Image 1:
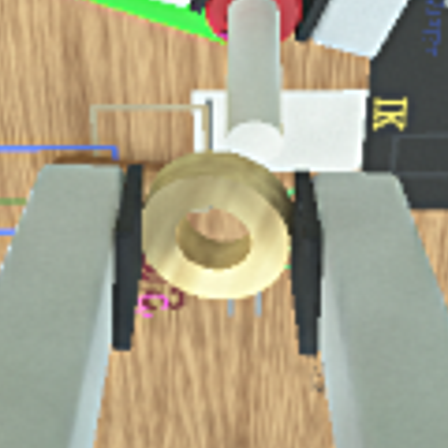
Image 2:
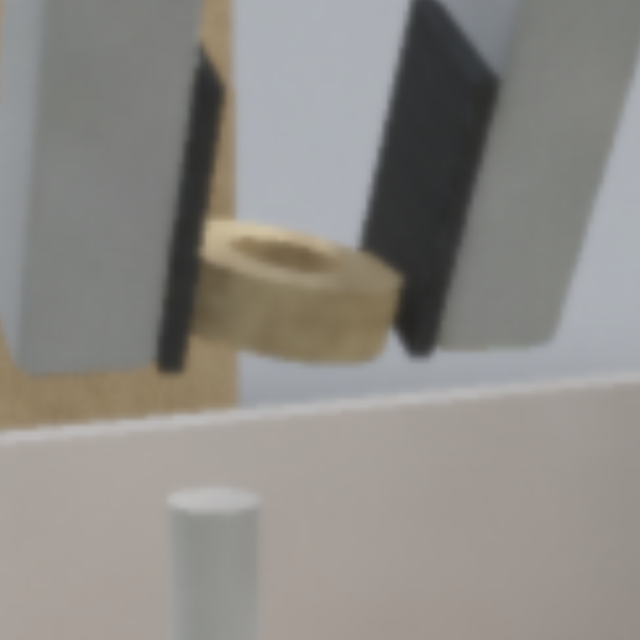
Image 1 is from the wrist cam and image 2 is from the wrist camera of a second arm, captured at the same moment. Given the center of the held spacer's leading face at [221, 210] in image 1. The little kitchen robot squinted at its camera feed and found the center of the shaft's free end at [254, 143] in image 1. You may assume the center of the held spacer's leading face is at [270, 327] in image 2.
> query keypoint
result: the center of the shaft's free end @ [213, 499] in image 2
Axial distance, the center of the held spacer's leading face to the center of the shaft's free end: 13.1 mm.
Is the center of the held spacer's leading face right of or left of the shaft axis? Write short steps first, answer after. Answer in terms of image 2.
Leading end at [270, 327], shaft at [213, 499]
Gap along the axis ≈ 13.1 mm
Pushed straight on, it lands at [269, 499]
Its miss has a component of 55.1 px right
Scale that way ≈ 13.16 px/mm
Offset = 55.1 / 13.16 = 4.2 mm
So: Right

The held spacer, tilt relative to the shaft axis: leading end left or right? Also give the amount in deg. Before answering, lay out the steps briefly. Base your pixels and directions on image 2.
Leading end at [270, 327]
10 mm back along its center line: [299, 193]
If it were straight, that would be at [272, 188]
The difference has a component of 27.5 px right
At about 13.93 px/mm, that's 27.5 / 13.93 = 2.0 mm
Its tail end leans asin(2.0 / 10) = 12° that way, so its leading end points left
So: Left, 12 degrees

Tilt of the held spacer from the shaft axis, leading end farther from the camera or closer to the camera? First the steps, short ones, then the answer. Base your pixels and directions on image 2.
If it were straight, the held spacer would be seen about 80° from end-on
It's seen about 75° from end-on
Its tail end leans 80 - 75 = 5° closer to the camera, so its leading end points farther from the camera
So: Farther
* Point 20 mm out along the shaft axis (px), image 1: [255, 263]
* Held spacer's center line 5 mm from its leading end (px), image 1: [213, 236]
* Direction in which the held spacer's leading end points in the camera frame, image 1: [0.18, -0.51, 0.84]
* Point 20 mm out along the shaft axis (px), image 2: [213, 231]
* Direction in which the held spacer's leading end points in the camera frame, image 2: [-0.19, 0.88, 0.42]
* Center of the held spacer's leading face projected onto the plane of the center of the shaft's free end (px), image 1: [222, 134]

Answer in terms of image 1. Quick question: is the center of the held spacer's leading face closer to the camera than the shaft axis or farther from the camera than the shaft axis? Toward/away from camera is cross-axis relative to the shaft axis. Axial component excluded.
Closer

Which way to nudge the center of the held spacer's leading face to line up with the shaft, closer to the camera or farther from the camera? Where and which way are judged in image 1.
Farther

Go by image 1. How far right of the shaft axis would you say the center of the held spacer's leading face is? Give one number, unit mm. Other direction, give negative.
-3.9

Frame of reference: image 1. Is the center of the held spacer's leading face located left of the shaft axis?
Yes
